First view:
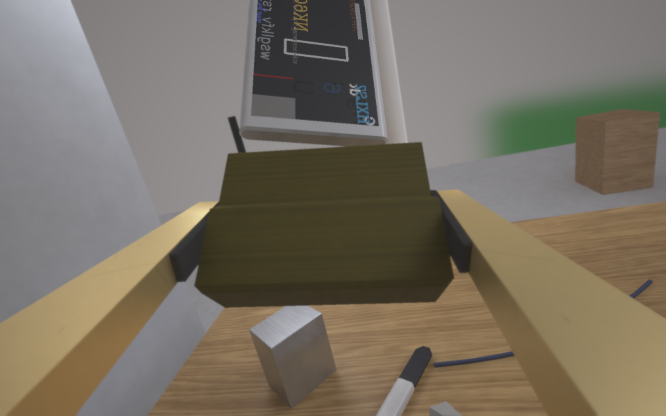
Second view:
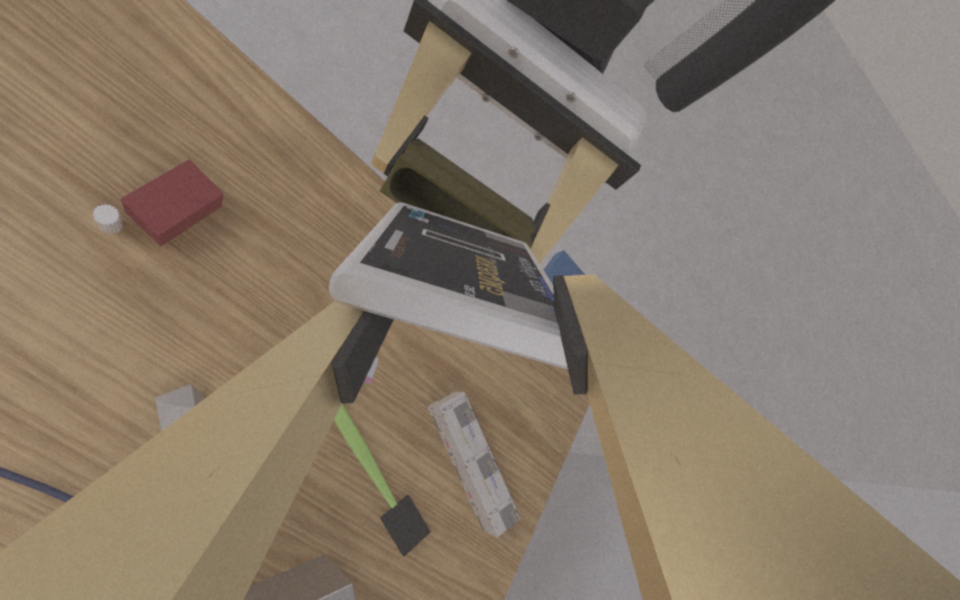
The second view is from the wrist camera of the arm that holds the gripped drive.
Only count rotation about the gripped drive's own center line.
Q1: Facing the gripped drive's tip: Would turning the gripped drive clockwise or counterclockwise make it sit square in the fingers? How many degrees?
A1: 23° clockwise
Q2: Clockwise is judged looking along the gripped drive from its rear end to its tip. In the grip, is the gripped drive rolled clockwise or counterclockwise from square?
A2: Clockwise
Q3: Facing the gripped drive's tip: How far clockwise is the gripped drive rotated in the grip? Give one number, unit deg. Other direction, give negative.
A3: -23
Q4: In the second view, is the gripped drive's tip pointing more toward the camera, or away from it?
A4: Away
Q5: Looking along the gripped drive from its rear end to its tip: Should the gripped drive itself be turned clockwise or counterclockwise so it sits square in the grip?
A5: Counterclockwise
